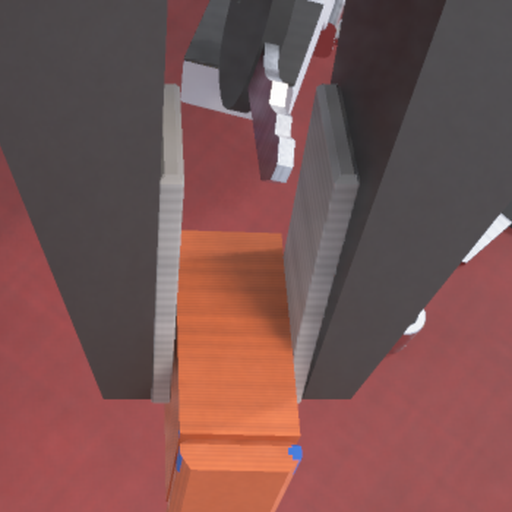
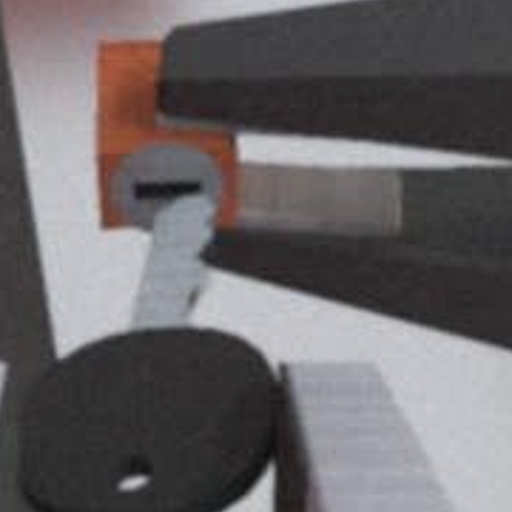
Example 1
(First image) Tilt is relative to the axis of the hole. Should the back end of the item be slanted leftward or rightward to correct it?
It should be slanted rightward.
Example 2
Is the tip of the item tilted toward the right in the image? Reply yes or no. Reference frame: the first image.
yes
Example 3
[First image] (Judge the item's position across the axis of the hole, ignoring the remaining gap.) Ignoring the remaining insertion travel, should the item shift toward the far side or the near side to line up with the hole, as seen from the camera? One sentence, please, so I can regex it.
It should shift toward the far side.
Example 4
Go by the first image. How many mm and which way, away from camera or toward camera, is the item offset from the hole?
1.3 mm toward the camera.
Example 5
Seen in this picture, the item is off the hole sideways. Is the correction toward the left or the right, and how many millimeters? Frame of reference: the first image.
Toward the left, 7.9 mm
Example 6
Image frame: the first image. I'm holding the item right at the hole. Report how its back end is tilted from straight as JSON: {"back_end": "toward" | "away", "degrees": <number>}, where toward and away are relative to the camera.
{"back_end": "away", "degrees": 10}
